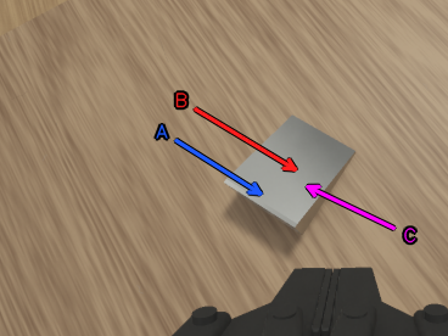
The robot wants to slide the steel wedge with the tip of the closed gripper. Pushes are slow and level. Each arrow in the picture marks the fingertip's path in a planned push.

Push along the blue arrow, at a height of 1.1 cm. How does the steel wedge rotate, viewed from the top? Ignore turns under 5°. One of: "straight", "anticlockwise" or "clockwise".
anticlockwise
